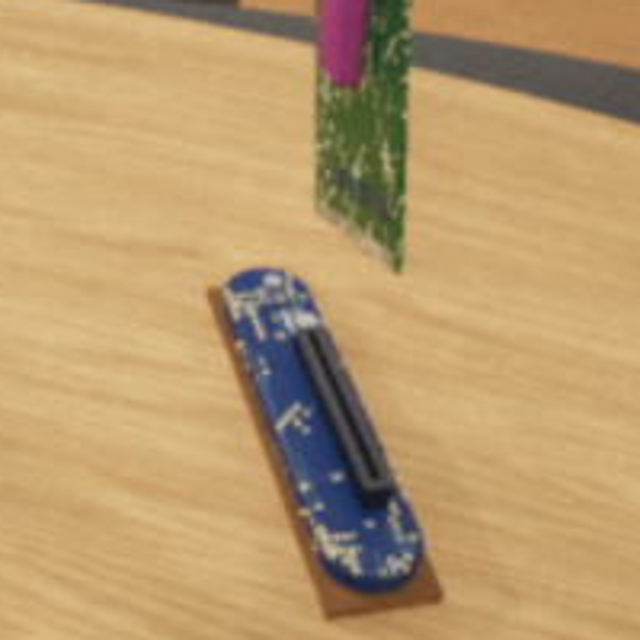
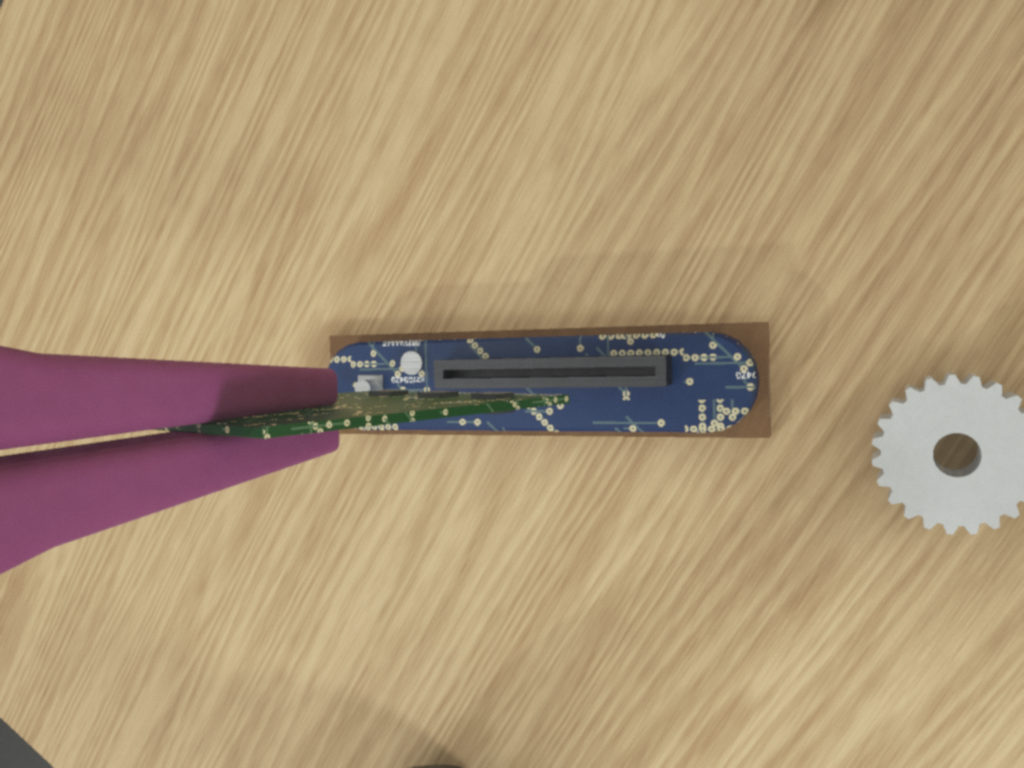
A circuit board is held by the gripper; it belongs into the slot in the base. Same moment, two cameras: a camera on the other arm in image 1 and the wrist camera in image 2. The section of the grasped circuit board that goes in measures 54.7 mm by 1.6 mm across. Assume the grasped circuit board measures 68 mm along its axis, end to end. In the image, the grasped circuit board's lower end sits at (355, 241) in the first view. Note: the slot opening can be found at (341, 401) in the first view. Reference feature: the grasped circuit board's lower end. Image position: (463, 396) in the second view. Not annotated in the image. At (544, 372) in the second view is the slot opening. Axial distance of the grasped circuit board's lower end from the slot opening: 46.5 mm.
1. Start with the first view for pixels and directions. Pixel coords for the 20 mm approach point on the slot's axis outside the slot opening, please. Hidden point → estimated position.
(352, 336)
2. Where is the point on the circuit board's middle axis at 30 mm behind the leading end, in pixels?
(357, 107)
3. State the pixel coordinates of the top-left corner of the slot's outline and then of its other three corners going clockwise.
(306, 332), (314, 331), (381, 479), (372, 480)
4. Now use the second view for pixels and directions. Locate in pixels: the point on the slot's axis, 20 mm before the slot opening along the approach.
(515, 377)
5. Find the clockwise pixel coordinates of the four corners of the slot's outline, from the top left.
(442, 369), (655, 366), (655, 376), (443, 378)
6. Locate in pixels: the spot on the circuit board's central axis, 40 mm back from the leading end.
(303, 411)
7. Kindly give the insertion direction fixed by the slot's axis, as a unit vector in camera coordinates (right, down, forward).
[0.36, -0.06, 0.93]
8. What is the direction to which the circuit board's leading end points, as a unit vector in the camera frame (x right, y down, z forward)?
[0.66, -0.06, 0.75]
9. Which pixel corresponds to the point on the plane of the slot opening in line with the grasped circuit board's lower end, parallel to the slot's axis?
(540, 382)
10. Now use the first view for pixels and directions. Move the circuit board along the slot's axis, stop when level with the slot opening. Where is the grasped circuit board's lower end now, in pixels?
(331, 399)
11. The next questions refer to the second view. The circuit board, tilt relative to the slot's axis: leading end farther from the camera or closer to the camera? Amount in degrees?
closer, 19 deg
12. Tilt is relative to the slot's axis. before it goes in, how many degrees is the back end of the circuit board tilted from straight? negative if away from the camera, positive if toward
-19°
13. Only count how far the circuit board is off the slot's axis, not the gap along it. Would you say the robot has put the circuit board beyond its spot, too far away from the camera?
Yes
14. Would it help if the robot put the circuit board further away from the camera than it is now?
No
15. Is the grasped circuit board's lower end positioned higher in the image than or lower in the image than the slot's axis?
lower
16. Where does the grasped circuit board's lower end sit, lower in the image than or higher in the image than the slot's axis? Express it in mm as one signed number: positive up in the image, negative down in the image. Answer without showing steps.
-2.2
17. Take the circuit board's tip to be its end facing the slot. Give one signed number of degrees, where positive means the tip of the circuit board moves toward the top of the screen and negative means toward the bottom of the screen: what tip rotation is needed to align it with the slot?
3
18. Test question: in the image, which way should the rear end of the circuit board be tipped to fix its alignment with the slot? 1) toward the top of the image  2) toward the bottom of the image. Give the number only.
2
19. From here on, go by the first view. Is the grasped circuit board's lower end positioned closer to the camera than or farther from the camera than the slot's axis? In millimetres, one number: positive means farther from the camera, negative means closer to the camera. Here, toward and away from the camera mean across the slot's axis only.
+0.2
